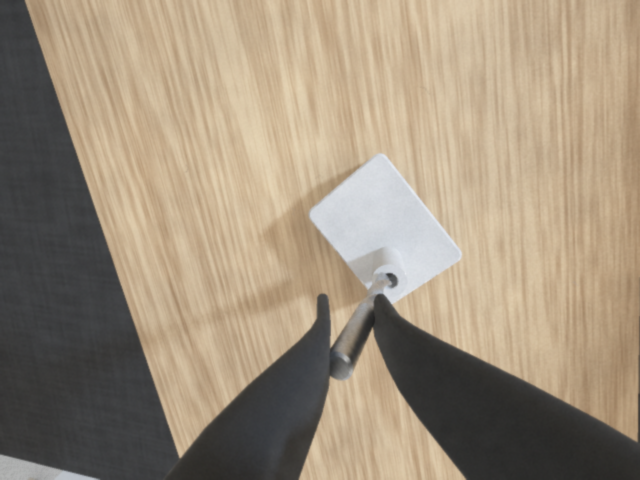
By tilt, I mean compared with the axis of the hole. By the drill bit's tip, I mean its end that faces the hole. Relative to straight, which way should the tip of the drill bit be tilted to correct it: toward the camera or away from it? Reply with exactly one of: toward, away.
toward
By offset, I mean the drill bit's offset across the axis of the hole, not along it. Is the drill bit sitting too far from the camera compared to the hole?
No
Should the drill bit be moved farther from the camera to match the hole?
Yes
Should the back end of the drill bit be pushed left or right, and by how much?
Right, 9°
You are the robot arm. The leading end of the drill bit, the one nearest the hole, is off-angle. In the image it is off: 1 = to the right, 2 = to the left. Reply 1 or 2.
1
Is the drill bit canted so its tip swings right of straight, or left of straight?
Right
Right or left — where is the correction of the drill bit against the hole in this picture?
Right
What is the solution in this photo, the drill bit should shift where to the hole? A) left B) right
B
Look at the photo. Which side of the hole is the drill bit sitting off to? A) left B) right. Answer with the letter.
A
